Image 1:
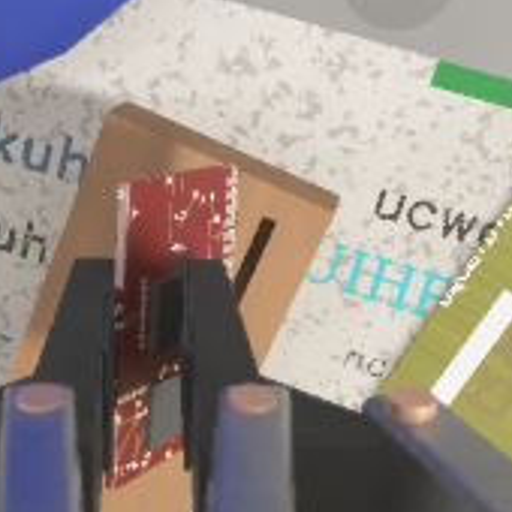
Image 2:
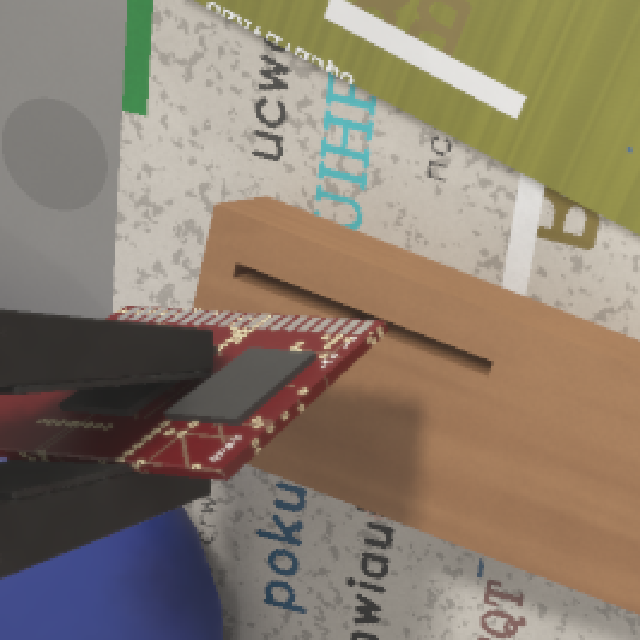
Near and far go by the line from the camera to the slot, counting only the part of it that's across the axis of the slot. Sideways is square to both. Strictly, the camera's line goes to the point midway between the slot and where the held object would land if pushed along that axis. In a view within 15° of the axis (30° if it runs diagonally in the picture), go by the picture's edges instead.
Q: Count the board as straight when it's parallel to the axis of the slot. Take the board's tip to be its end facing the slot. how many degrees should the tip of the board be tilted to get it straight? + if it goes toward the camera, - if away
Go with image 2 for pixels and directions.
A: -11.7°
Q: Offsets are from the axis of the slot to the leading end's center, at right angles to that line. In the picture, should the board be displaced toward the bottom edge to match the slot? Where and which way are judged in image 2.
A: Yes
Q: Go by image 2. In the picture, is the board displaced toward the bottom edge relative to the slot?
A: No
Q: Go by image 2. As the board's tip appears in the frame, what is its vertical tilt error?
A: Tip tilted up
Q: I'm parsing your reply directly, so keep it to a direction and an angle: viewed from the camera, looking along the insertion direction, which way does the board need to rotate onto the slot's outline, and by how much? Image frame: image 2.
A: clockwise 20.9°
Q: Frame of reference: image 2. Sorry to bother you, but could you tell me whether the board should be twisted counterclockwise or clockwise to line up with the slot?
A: Clockwise
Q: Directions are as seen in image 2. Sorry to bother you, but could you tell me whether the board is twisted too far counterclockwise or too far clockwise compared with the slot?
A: Counterclockwise
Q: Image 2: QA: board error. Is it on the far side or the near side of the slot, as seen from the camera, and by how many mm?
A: Far side, 7.8 mm
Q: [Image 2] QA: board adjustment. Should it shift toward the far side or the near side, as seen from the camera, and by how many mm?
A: Near side, 7.8 mm
